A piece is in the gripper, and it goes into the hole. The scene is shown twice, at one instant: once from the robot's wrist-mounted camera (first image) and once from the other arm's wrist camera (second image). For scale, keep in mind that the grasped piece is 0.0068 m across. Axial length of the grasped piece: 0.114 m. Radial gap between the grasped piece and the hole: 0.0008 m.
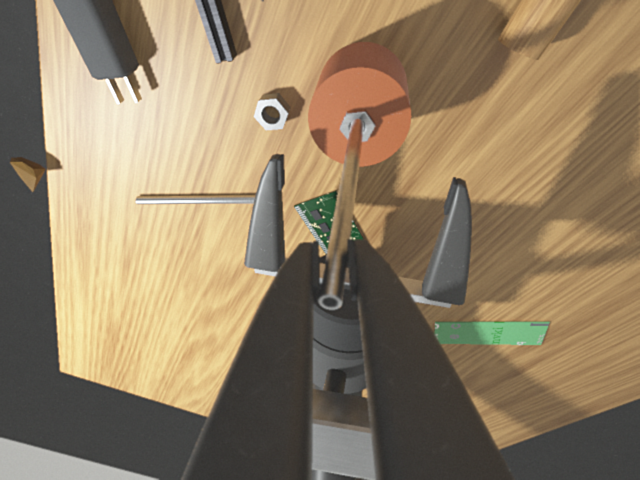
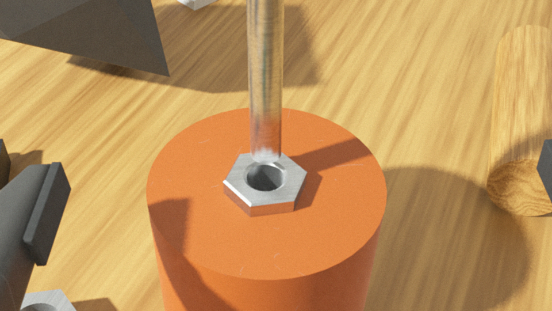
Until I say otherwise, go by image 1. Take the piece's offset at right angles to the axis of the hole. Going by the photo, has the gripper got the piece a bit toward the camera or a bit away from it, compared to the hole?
A bit toward the camera, 3 mm.
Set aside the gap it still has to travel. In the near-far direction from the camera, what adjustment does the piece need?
Move it farther from the camera.
